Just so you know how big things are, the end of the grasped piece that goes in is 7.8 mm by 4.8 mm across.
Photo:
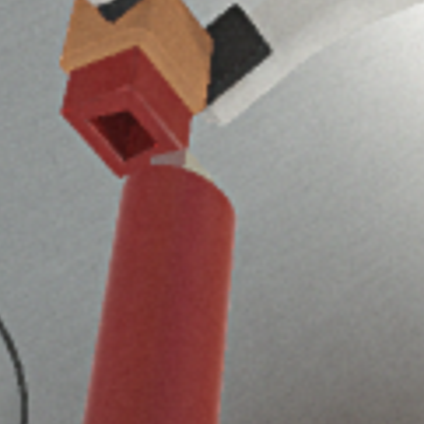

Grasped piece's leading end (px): x=184, y=168
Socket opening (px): x=124, y=135
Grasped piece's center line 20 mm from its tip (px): x=168, y=296
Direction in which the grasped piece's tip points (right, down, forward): [0.01, -0.67, 0.75]
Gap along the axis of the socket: 5.8 mm
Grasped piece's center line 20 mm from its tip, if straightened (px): x=168, y=296
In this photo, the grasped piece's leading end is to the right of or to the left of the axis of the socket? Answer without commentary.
Right
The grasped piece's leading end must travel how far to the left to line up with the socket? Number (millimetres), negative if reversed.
8.2
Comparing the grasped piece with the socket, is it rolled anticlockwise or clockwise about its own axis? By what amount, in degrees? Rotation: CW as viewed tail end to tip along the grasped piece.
2° anticlockwise
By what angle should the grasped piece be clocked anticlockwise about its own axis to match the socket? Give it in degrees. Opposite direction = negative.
-2
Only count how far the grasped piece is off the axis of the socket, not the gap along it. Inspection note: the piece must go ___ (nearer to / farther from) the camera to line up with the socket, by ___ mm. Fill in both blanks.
Farther from, 1.6 mm
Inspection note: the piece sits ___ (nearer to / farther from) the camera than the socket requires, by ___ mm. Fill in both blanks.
Nearer to, 1.6 mm
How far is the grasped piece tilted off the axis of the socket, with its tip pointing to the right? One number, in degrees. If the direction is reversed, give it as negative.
0
